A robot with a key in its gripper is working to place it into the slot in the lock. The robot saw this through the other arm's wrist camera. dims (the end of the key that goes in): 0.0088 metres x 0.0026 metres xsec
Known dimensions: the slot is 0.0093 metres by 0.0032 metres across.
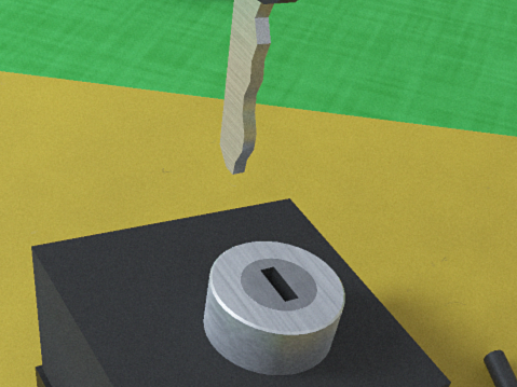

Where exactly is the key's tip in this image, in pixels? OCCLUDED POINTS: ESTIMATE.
(235, 169)

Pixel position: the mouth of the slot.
(279, 284)

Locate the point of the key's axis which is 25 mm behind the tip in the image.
(250, 42)

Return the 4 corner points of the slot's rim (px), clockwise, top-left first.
(259, 270), (273, 266), (299, 298), (284, 302)

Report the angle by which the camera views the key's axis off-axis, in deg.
56°

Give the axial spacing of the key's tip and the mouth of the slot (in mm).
11 mm

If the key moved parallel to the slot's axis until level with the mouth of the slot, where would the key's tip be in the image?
(228, 214)

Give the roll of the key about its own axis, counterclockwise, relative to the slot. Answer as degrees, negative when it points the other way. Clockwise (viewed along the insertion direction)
0

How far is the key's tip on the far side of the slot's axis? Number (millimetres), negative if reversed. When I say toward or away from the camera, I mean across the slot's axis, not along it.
18

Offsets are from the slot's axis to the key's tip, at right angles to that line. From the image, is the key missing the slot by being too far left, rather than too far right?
Yes

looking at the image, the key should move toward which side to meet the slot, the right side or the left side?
the right side

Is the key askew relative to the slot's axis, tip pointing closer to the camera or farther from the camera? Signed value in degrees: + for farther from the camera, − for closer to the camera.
1
